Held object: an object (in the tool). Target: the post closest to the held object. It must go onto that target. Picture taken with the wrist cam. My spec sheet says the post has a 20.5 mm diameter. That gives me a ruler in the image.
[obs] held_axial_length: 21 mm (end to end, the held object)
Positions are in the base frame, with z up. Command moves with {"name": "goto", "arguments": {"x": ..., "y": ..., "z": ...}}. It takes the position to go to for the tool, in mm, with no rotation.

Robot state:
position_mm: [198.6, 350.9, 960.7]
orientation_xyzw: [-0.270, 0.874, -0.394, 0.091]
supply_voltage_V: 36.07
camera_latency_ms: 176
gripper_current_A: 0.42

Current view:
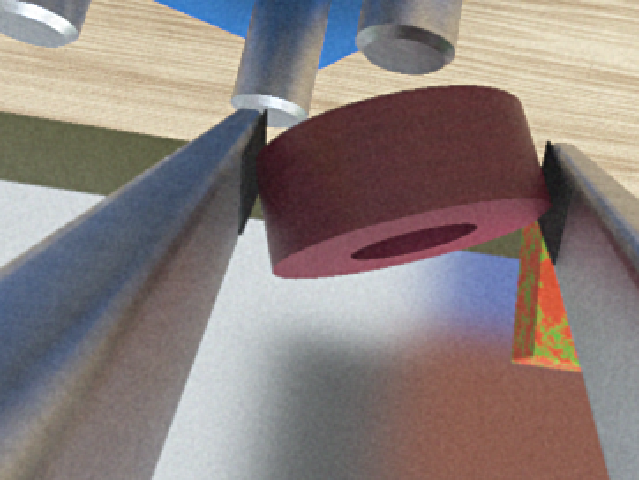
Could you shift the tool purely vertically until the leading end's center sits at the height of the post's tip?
{"name": "goto", "arguments": {"x": 198.6, "y": 350.9, "z": 945.1}}
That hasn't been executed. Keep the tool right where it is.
{"name": "goto", "arguments": {"x": 198.6, "y": 350.9, "z": 960.7}}
